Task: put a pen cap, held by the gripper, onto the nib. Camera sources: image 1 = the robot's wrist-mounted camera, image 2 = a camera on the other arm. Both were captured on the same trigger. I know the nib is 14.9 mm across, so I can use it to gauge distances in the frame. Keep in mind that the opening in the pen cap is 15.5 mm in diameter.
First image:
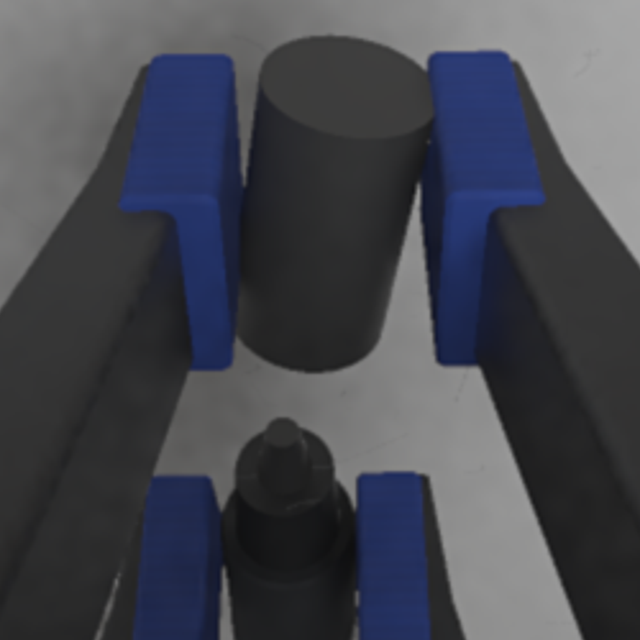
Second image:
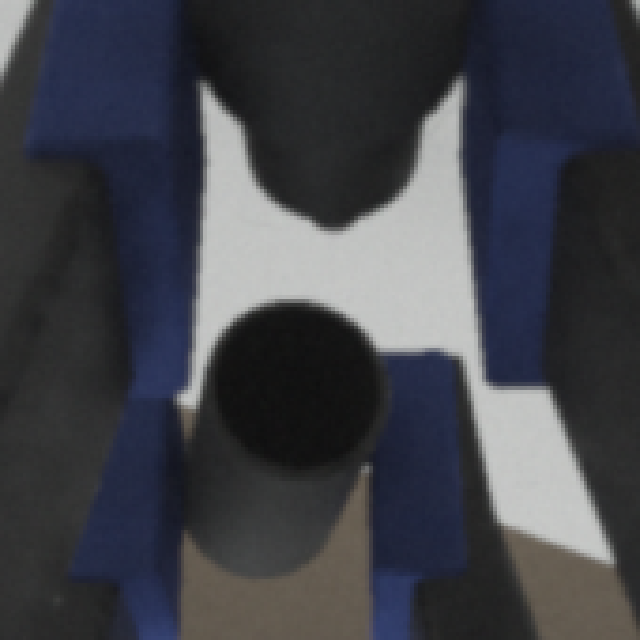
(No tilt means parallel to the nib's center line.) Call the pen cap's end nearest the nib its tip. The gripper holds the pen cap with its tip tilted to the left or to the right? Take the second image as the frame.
The tip is tilted to the right.

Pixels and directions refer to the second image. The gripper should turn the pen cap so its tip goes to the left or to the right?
So the tip goes to the left.

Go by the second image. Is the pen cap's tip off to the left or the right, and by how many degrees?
The right, 9°

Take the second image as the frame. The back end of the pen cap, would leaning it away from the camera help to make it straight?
No

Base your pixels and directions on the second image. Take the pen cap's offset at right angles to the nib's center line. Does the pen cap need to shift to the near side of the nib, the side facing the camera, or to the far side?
far

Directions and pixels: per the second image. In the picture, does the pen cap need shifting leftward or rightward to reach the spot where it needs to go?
It needs shifting rightward.
